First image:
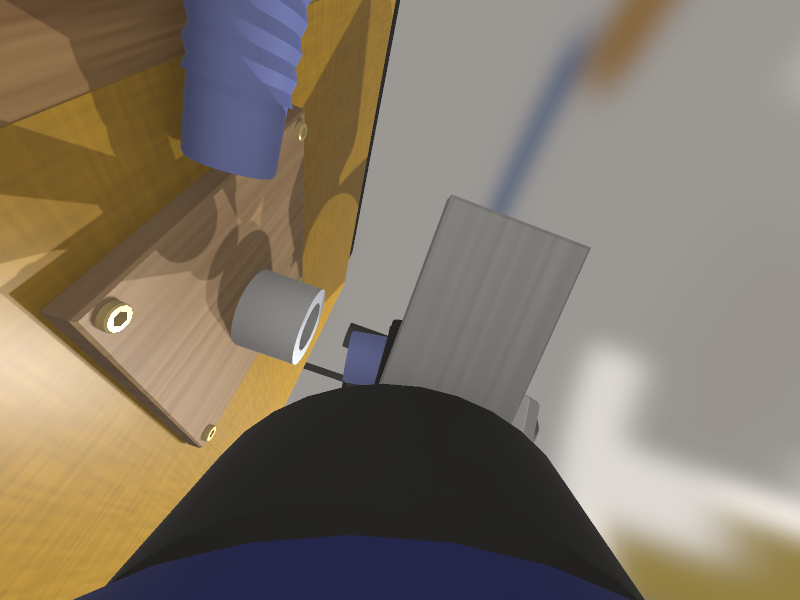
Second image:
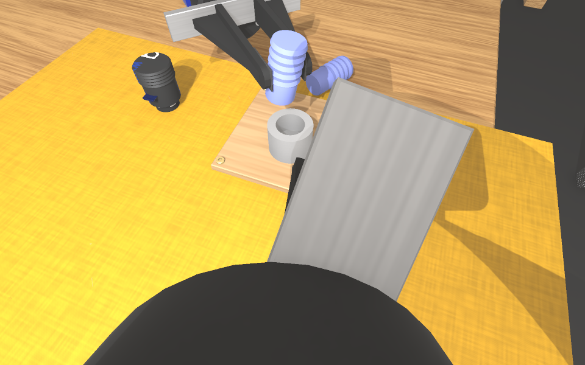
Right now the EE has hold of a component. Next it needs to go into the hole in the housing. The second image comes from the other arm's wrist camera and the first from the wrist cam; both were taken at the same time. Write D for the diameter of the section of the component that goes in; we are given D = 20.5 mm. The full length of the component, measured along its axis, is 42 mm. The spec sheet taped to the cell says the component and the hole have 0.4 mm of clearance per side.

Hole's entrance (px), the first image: x=309, y=326
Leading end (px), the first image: x=347, y=355
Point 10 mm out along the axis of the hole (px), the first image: x=332, y=334
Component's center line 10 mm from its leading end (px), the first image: x=372, y=360
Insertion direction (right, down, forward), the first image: [-0.94, -0.34, -0.06]
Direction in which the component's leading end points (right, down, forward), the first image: [-0.98, -0.19, -0.10]
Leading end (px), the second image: x=279, y=95
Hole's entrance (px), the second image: x=290, y=124
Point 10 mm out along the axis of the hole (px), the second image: x=290, y=114
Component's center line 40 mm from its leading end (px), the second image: x=289, y=42
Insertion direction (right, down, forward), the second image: [-0.01, 0.57, 0.82]
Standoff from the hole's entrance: 19.7 mm
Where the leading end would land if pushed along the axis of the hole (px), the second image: x=280, y=116
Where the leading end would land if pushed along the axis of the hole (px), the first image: x=300, y=339
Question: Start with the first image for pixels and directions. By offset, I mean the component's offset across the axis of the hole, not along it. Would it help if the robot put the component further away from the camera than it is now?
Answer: Yes
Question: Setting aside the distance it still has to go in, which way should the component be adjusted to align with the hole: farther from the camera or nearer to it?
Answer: Farther
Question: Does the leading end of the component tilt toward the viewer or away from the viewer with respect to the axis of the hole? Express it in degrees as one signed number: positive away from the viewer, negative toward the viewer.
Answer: -1
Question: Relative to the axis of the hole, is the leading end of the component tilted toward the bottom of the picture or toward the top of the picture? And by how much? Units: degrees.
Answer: Down, 9 degrees
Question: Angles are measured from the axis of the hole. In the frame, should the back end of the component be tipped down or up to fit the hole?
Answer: down
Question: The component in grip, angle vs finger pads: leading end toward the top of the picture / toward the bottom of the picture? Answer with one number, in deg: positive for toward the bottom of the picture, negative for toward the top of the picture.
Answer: 8
